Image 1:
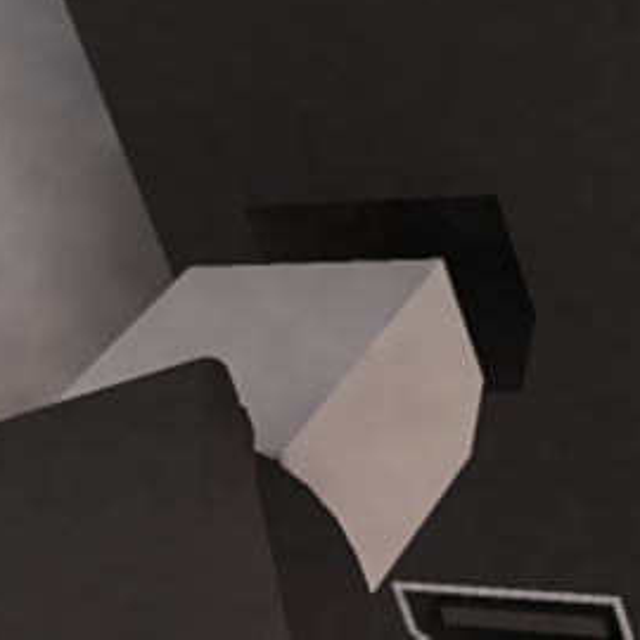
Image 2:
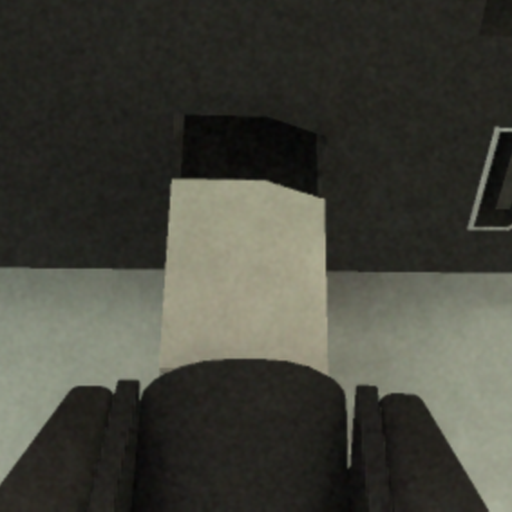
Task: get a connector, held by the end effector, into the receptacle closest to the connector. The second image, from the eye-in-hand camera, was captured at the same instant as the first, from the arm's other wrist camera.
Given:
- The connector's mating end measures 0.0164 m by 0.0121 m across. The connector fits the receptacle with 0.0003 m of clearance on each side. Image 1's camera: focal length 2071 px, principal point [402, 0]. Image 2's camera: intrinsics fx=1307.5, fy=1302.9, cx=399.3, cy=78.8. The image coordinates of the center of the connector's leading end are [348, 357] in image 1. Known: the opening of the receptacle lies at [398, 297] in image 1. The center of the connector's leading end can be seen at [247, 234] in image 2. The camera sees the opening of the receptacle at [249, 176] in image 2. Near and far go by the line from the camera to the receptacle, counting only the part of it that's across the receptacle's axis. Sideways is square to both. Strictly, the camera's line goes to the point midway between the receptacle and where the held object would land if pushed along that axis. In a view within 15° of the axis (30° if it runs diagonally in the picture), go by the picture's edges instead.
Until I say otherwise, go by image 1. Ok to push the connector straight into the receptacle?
Yes. It's lined up and straight, so push it straight in.
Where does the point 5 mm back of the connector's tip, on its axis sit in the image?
[303, 411]
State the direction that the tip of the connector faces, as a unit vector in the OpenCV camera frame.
[0.45, -0.43, 0.78]
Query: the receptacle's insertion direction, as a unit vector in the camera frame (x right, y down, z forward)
[0.45, -0.43, 0.78]
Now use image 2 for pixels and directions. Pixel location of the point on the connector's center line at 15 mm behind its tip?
[243, 400]
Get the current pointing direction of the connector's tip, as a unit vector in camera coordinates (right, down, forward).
[-0.05, -0.77, 0.64]
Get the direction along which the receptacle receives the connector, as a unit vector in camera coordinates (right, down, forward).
[-0.05, -0.77, 0.64]
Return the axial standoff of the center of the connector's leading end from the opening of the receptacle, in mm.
6.0 mm
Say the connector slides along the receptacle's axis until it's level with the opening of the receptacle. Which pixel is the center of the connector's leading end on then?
[248, 176]
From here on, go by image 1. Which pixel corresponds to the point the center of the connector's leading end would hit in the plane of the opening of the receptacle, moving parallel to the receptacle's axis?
[398, 297]
